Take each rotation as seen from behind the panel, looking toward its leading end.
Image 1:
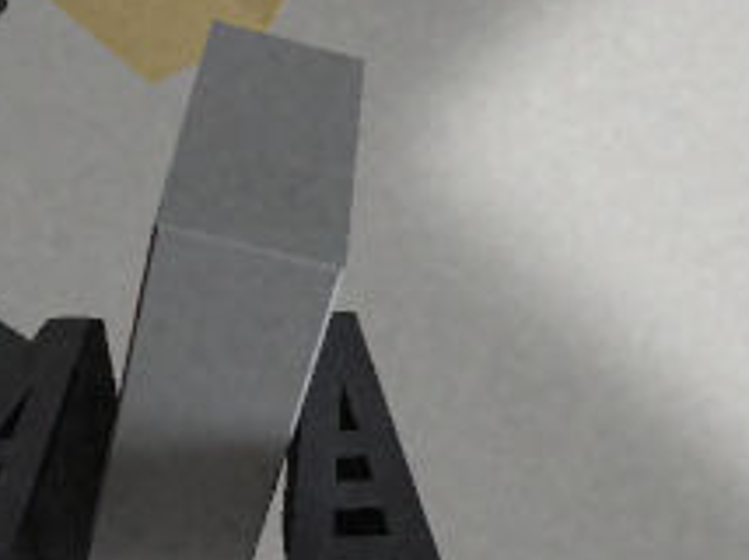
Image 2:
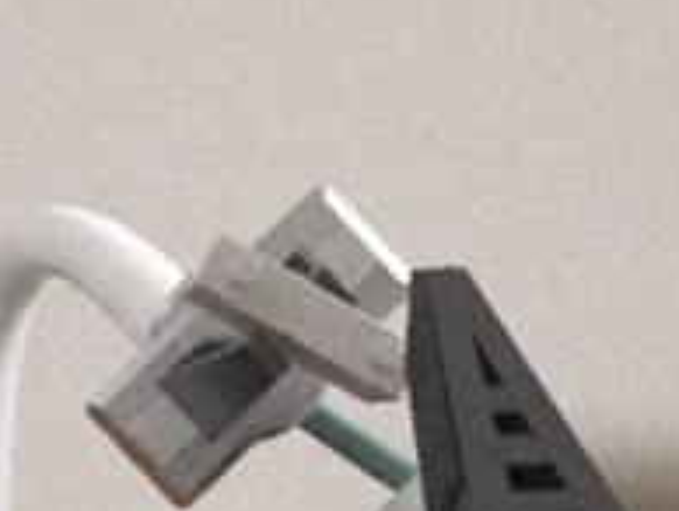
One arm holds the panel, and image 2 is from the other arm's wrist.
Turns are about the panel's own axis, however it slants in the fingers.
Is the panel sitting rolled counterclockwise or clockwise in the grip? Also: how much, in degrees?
17° clockwise
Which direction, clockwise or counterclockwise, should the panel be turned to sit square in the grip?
counterclockwise
